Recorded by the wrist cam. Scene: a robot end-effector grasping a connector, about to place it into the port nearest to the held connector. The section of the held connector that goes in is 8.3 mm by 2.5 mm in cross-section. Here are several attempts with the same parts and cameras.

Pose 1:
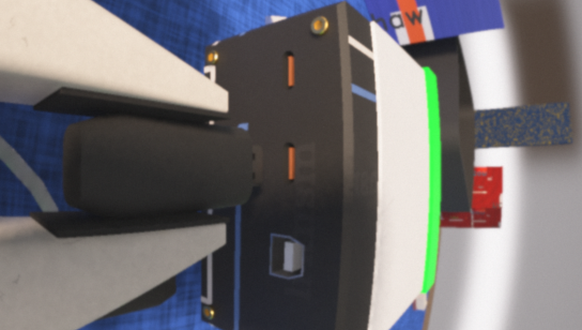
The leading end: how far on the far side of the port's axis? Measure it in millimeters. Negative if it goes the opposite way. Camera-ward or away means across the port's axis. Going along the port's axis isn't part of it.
2.4

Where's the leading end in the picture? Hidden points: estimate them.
(257, 165)

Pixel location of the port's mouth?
(288, 163)

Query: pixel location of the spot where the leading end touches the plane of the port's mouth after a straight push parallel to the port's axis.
(279, 166)

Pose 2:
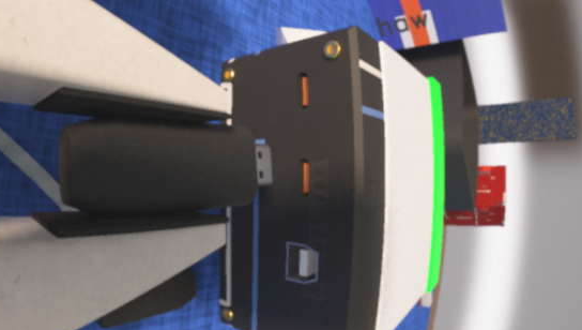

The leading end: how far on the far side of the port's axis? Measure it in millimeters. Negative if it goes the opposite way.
-1.1

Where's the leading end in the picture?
(267, 165)

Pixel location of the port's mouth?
(303, 178)

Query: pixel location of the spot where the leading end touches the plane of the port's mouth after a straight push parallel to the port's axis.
(306, 165)
